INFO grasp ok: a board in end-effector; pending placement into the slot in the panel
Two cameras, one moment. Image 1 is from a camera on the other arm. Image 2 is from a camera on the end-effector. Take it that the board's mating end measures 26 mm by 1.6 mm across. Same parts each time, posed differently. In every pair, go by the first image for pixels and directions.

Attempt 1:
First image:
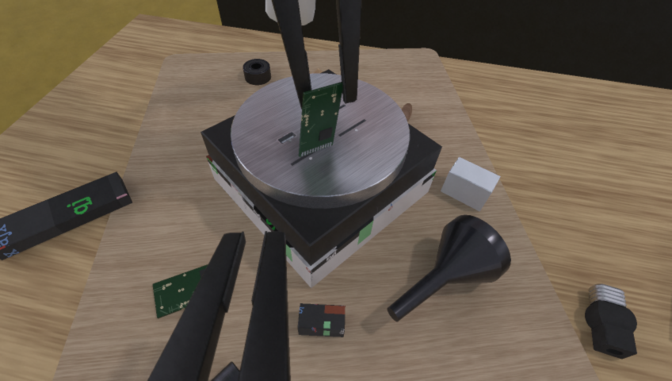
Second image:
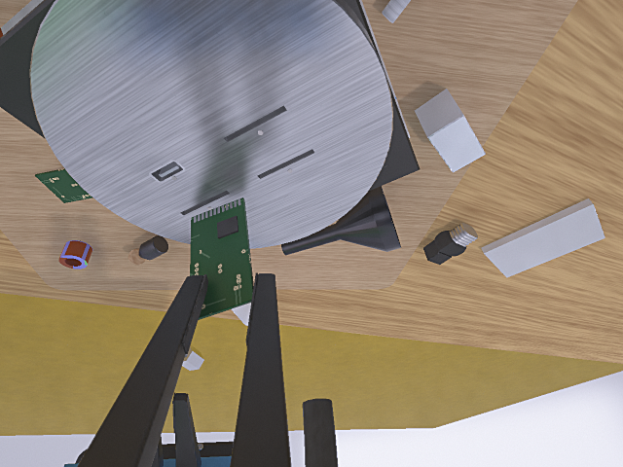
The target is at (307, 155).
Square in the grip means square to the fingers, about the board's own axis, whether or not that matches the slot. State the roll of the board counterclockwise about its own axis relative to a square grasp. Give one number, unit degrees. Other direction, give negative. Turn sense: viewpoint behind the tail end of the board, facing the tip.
19

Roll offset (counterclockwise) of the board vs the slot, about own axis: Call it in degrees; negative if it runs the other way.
-9

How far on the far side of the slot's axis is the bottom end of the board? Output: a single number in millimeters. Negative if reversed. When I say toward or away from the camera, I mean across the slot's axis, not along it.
1.0
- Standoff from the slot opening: 3.4 mm

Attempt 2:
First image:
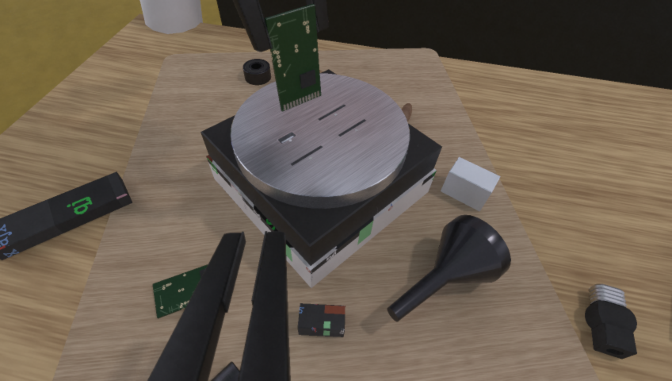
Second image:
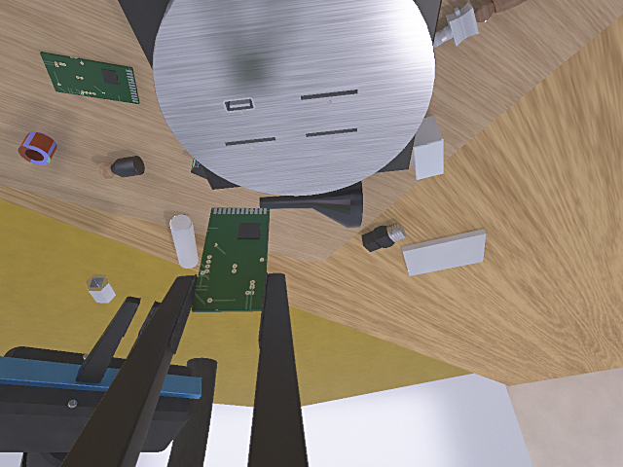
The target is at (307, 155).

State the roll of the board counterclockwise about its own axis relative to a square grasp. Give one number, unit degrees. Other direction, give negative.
-2

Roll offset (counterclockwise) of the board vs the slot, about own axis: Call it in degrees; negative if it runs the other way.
-8

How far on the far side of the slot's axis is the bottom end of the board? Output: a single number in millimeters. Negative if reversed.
-1.3

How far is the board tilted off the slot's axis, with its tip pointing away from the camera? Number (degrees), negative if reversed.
-4
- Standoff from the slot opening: 44.6 mm

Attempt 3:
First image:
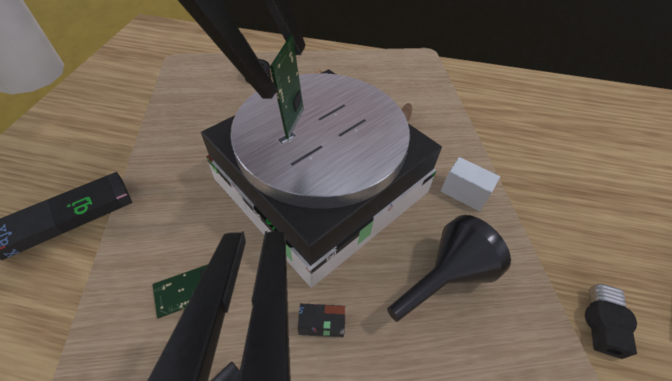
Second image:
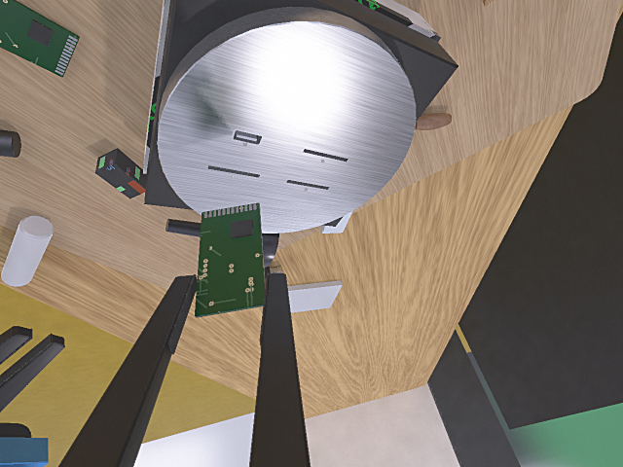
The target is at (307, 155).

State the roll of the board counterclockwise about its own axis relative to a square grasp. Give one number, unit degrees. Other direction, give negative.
6

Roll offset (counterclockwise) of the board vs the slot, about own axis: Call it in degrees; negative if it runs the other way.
30

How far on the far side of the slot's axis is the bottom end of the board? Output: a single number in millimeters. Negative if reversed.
-0.4

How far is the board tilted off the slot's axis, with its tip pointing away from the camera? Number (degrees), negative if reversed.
3
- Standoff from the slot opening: 28.4 mm

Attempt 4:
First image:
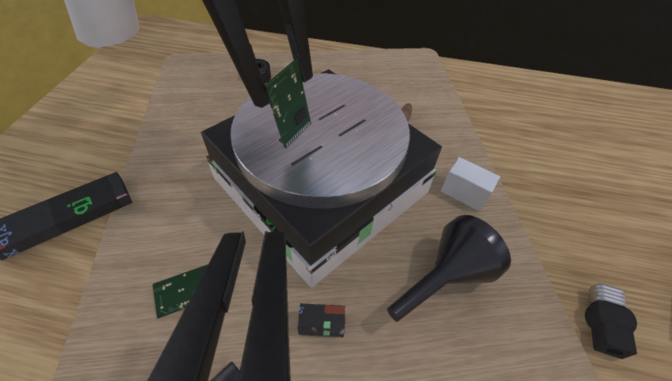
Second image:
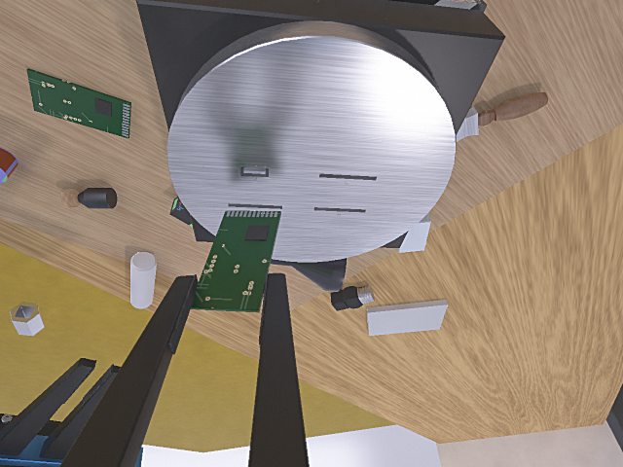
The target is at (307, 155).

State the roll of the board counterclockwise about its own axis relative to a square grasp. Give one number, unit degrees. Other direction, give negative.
5

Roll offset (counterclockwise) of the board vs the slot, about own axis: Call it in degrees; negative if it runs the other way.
11

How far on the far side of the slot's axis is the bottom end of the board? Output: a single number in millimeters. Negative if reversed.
6.9

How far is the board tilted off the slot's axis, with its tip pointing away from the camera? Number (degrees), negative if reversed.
3
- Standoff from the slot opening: 11.7 mm

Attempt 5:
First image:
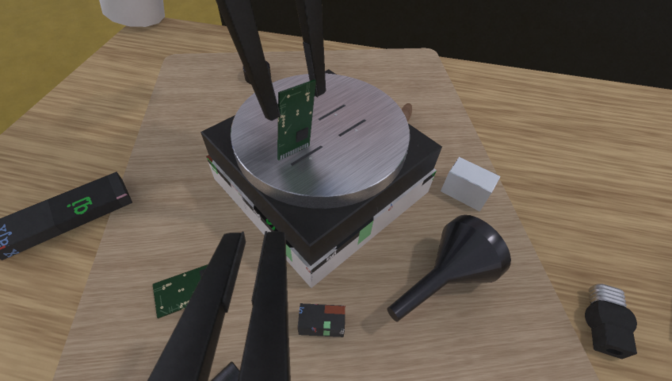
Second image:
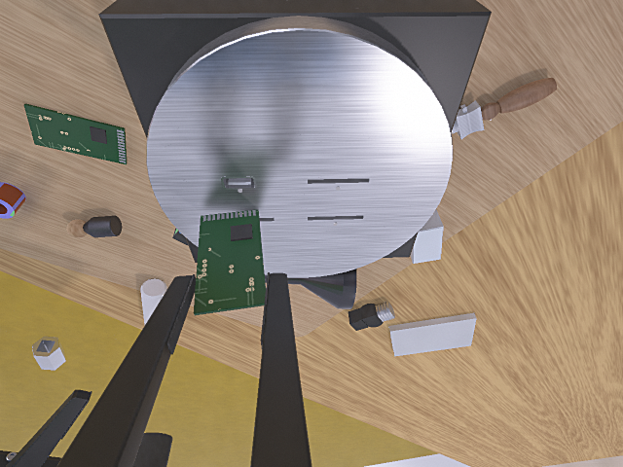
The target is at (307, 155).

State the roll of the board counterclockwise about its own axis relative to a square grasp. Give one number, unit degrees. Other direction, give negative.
0

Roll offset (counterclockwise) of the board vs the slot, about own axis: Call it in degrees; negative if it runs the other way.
0

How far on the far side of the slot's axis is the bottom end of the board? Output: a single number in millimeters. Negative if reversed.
1.3

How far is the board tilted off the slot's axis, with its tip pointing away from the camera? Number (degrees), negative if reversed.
-4
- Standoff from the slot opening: 1.8 mm

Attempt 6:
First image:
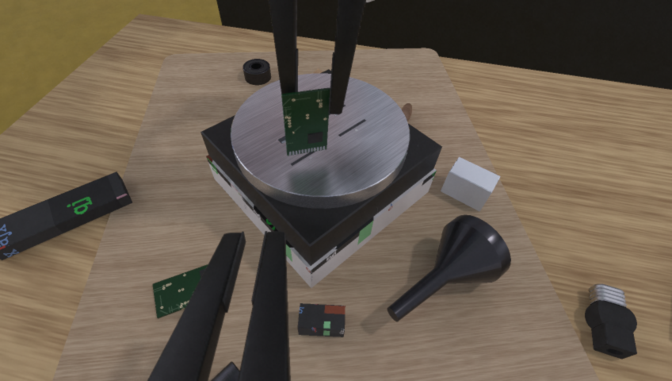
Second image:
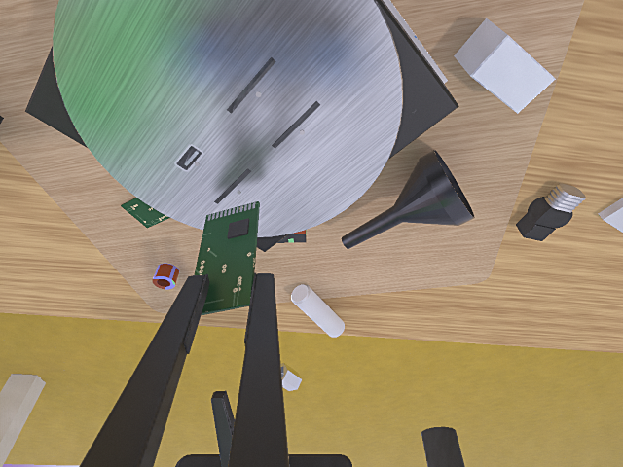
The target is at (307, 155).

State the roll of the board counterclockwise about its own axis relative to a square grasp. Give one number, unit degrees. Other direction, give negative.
19

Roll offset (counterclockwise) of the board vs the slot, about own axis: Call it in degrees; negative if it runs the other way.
-27

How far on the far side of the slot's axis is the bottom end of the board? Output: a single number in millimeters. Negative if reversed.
-5.4

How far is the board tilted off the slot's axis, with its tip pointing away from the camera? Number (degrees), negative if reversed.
5
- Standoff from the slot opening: 9.0 mm
